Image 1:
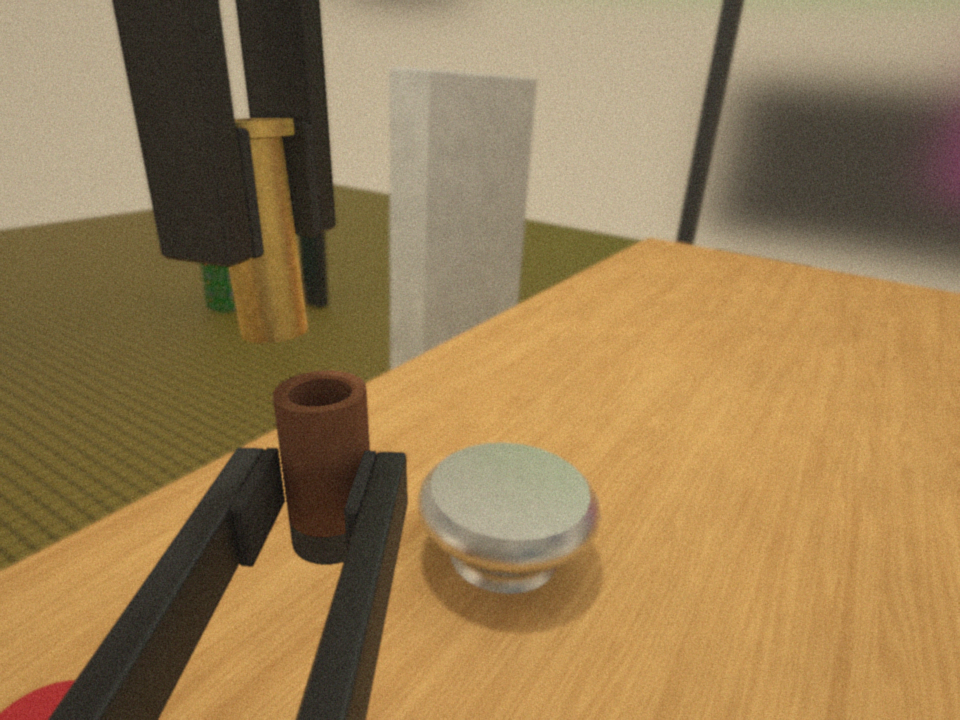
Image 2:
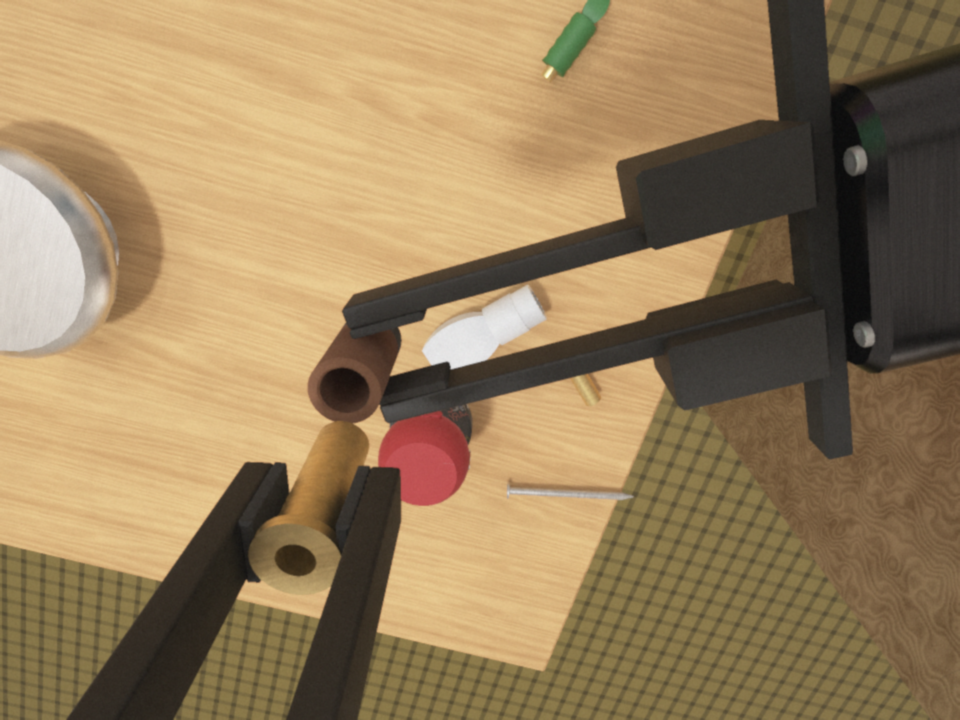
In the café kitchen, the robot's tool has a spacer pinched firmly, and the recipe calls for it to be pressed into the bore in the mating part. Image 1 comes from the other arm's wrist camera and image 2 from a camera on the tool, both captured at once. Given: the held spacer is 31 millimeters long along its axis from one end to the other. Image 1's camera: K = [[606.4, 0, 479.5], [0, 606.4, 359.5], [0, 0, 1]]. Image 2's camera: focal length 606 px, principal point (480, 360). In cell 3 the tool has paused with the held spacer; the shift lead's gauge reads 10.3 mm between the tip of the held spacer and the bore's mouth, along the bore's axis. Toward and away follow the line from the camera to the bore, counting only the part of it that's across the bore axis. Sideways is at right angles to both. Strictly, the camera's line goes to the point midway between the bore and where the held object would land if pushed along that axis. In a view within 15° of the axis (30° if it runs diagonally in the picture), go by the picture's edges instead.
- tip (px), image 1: (275, 330)
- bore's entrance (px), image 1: (320, 390)
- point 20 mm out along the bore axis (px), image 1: (309, 273)
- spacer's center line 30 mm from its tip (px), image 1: (242, 129)
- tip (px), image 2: (343, 443)
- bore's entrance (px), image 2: (344, 391)
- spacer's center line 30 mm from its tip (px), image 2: (297, 554)
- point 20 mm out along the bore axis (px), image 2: (318, 441)
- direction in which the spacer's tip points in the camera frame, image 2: [0.02, -0.42, 0.91]
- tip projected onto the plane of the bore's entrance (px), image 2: (354, 418)
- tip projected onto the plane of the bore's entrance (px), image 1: (282, 388)
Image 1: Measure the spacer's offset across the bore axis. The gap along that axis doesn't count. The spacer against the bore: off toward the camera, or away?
away
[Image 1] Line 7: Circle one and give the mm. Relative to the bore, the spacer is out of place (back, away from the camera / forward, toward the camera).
Back, away from the camera, 2 mm
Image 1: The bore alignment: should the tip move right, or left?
right
